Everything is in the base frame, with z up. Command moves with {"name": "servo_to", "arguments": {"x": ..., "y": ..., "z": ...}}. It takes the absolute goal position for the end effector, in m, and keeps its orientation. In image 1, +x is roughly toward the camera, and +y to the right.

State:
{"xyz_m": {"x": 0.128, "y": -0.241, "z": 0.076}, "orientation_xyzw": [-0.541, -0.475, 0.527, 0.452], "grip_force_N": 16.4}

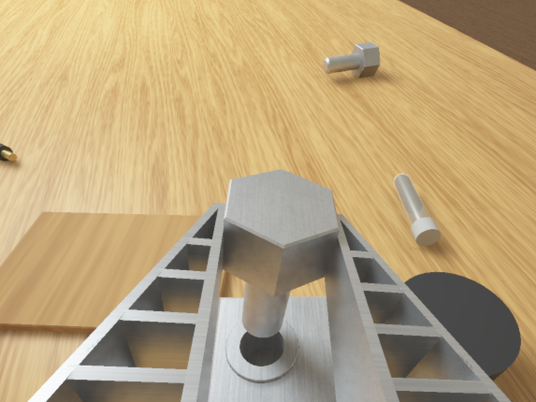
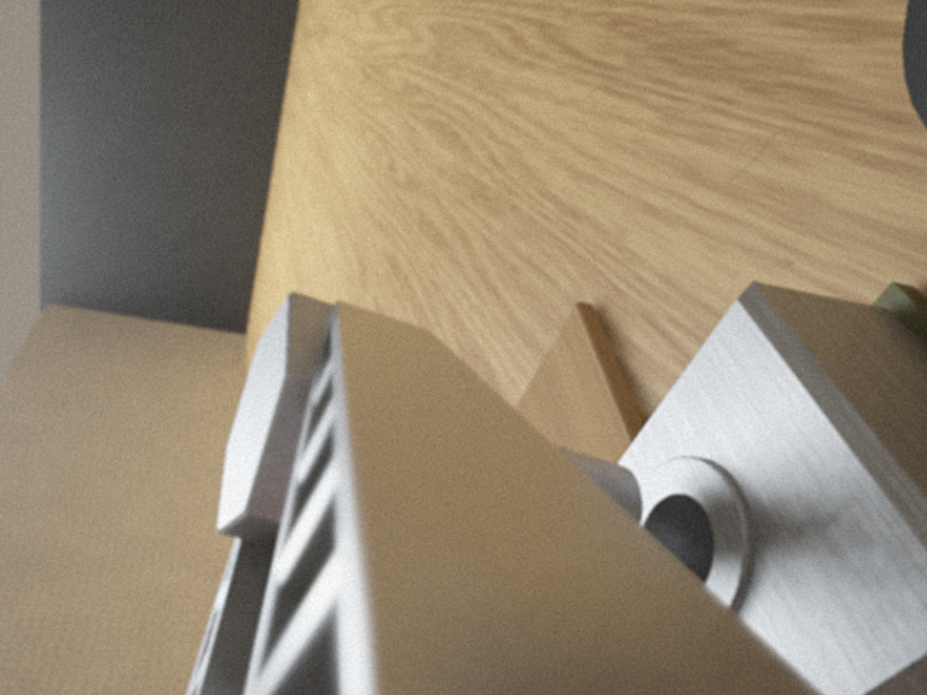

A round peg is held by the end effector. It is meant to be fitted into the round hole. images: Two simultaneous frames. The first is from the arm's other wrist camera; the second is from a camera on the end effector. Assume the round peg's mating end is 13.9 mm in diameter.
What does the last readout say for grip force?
16.4 N

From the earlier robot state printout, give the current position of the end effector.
{"x": 0.128, "y": -0.241, "z": 0.076}

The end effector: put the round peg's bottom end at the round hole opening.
{"name": "servo_to", "arguments": {"x": 0.133, "y": -0.241, "z": 0.069}}
